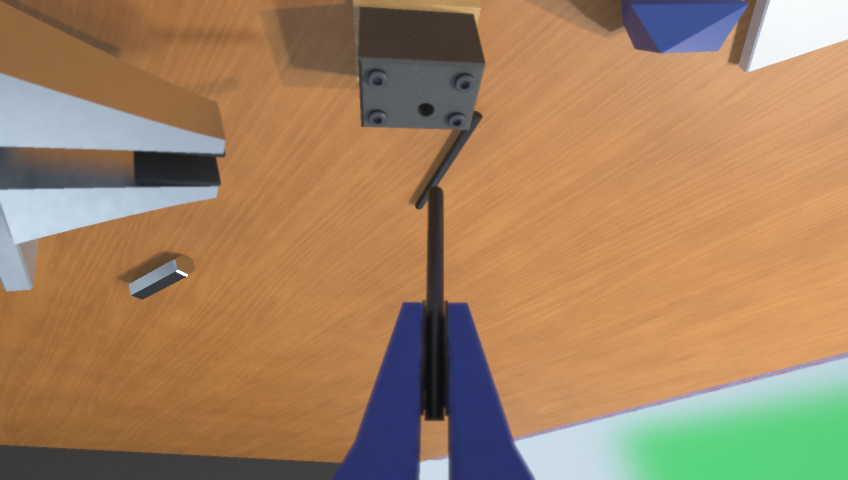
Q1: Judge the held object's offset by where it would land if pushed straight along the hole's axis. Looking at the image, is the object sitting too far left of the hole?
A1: No
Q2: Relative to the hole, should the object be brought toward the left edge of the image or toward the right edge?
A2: It should be brought toward the left edge.
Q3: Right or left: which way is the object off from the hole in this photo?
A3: It's off to the right.
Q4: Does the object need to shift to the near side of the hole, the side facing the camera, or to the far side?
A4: near
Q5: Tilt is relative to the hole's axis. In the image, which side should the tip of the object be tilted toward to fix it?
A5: Left
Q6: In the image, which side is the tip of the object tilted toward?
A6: Right
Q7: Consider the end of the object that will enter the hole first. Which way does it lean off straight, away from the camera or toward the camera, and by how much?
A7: Toward the camera, 7°
